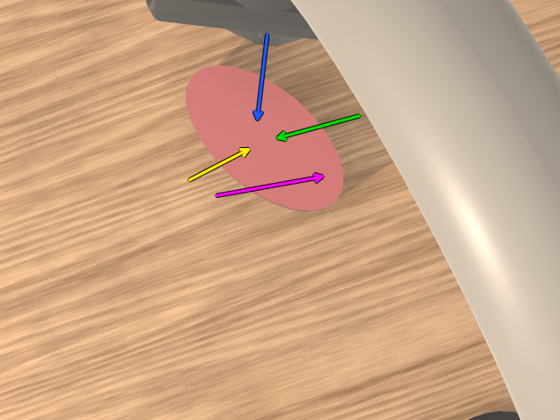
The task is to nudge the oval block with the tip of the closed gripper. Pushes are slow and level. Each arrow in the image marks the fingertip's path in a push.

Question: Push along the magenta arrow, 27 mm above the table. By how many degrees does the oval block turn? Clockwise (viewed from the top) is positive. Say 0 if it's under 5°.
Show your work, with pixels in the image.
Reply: The push goes from (216, 195) to (322, 176).
In the image, it goes mostly right.
The center of mass is at (264, 140).
The push's line passes below the center of mass.
Pushing right, below the center of mass, turns it counterclockwise.
Answer: -33
